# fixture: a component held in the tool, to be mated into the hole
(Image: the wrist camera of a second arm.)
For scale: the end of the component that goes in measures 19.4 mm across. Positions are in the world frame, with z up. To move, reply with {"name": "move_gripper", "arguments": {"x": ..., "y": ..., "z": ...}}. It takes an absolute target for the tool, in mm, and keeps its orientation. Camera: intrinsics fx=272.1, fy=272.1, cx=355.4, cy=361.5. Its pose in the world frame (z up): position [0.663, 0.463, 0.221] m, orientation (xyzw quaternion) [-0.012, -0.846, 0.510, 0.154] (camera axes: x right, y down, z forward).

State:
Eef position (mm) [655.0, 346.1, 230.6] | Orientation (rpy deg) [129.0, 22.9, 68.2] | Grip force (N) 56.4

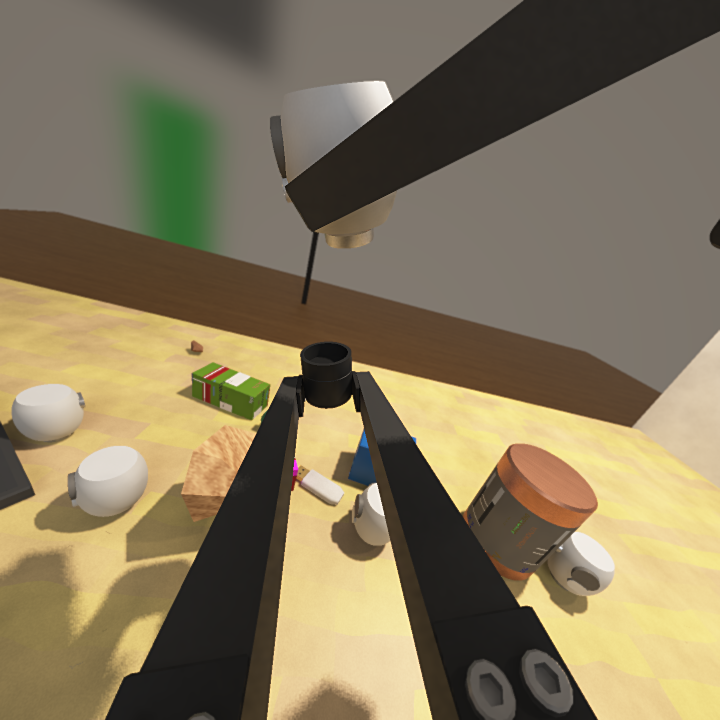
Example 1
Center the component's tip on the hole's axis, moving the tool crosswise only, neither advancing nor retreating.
{"name": "move_gripper", "arguments": {"x": 667.1, "y": 350.2, "z": 227.3}}
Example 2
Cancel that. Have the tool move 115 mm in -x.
{"name": "move_gripper", "arguments": {"x": 540.0, "y": 346.1, "z": 230.6}}
